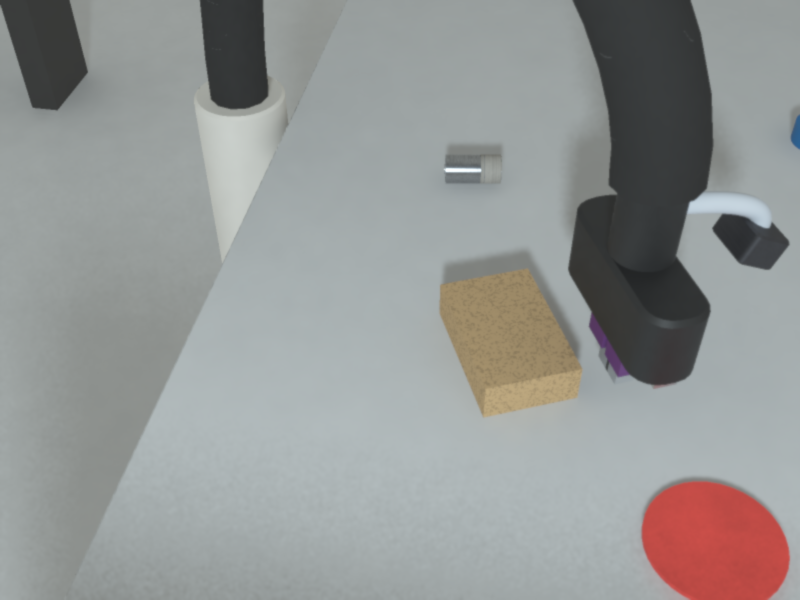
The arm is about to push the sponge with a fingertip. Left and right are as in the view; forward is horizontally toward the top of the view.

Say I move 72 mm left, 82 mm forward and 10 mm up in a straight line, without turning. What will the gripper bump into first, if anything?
The sponge
